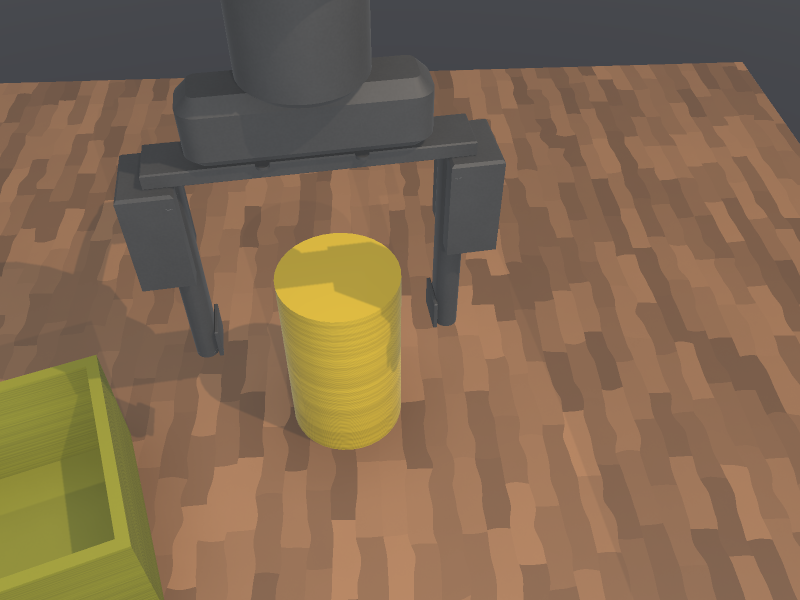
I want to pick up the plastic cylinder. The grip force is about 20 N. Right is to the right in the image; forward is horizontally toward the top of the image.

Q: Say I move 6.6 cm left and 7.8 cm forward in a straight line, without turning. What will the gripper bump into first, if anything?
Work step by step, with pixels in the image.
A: Path of the gripper's tip: (328, 327) to (206, 212)
Height above the table: 9.6 cm to 9.6 cm
After 1.8 cm, a finger hits the plastic cylinder at (400, 274).
Answer: The plastic cylinder
